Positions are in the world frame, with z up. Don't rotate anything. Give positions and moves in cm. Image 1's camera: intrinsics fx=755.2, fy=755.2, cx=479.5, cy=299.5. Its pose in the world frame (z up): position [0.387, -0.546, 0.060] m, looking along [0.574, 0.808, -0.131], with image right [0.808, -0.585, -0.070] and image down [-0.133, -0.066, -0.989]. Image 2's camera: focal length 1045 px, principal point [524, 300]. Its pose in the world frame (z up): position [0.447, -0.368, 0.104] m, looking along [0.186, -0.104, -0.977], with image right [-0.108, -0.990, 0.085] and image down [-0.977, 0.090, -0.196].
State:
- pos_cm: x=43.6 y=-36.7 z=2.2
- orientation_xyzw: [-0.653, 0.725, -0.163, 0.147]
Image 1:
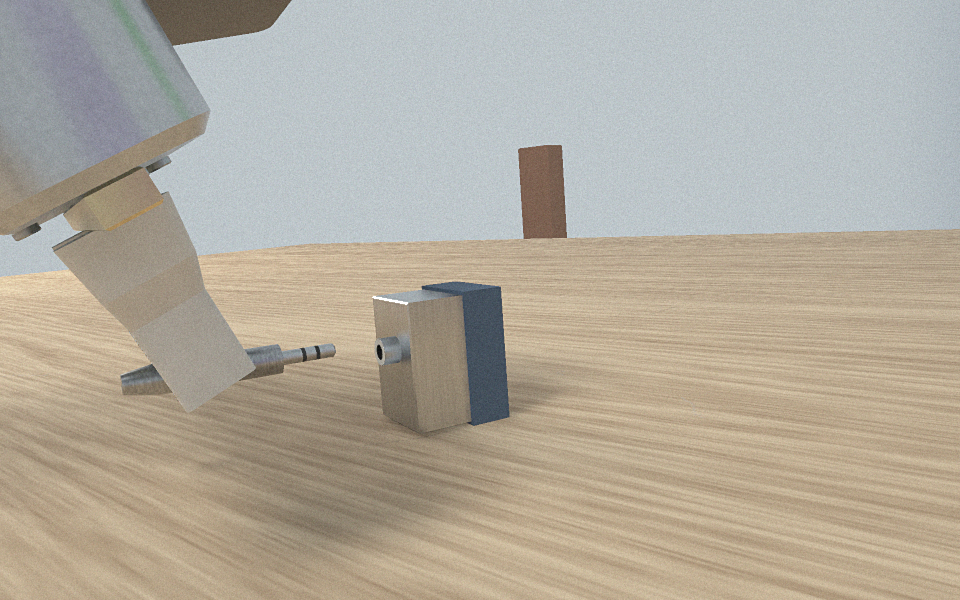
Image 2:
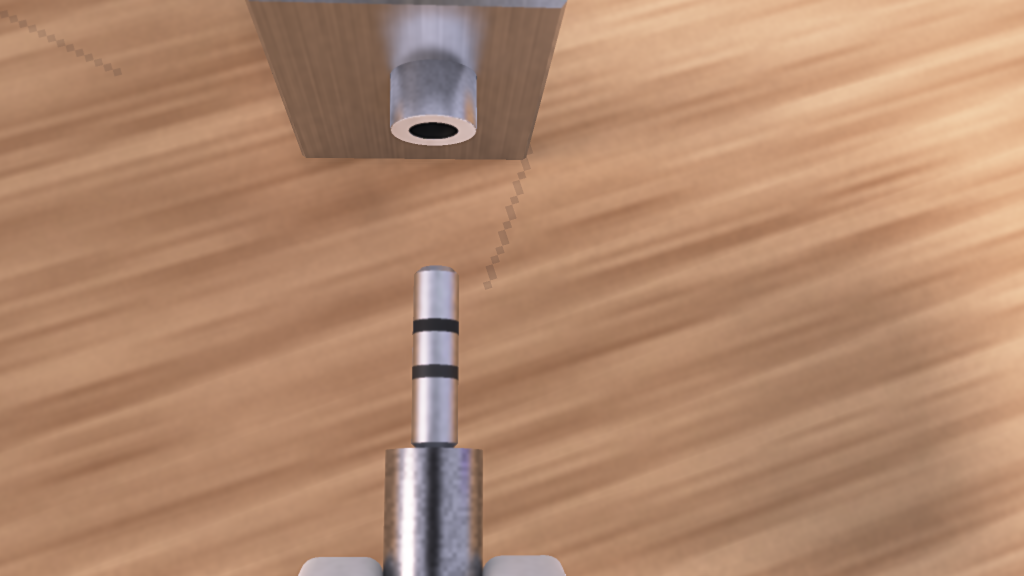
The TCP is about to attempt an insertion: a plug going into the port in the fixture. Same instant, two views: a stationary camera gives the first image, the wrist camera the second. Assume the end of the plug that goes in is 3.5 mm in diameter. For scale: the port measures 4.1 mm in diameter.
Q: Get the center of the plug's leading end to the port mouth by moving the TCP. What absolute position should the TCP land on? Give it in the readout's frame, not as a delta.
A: x=44.8 y=-36.8 z=1.9
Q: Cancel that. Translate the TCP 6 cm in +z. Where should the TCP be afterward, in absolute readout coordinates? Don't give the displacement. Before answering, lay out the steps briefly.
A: Now at x=43.6 y=-36.7 z=2.2
Move by x=0.0 y=0.0 z=6.0
x: 43.6 + 0.0 = 43.6
y: -36.7 + 0.0 = -36.7
z: 2.2 + 6.0 = 8.2
Answer: x=43.6 y=-36.7 z=8.2
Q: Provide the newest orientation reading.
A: [-0.653, 0.725, -0.163, 0.147]
